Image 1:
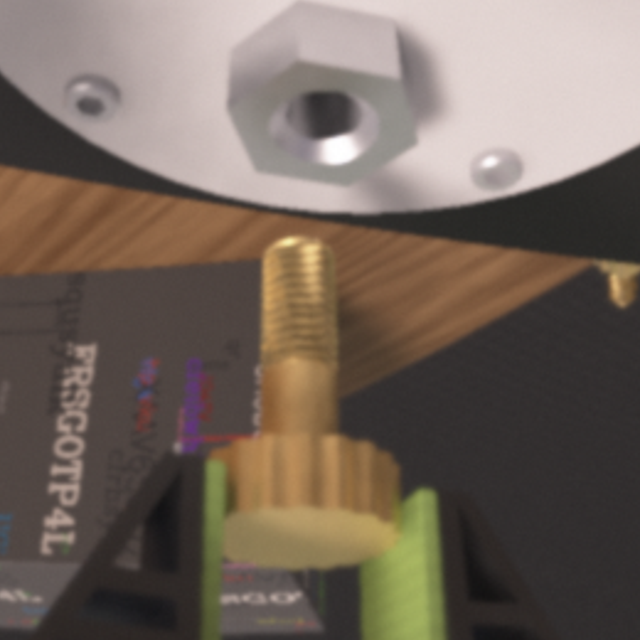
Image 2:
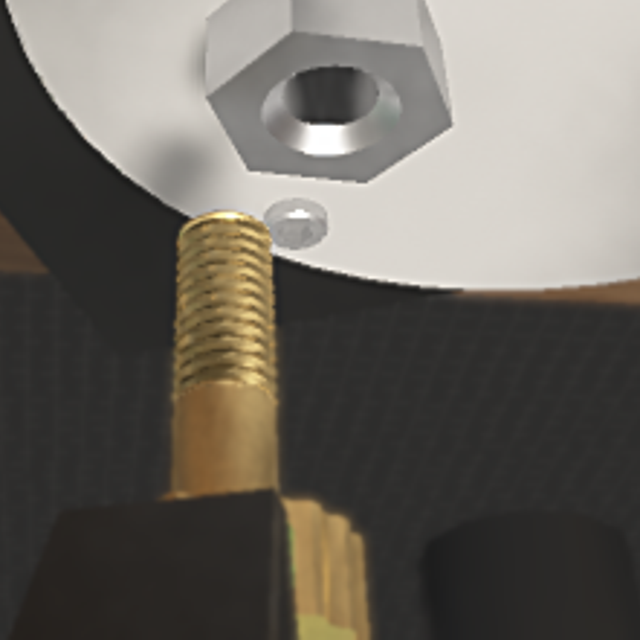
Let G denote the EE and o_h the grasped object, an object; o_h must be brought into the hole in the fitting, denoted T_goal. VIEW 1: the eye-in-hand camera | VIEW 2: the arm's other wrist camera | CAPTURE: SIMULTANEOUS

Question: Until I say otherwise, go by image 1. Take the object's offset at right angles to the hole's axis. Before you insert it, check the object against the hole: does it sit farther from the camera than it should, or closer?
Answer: Farther
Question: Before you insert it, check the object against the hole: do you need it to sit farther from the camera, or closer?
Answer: Closer
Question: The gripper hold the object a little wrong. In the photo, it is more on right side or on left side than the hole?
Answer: Left side
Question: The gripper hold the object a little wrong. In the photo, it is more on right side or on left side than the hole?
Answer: Left side
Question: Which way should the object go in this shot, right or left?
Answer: It should go right.
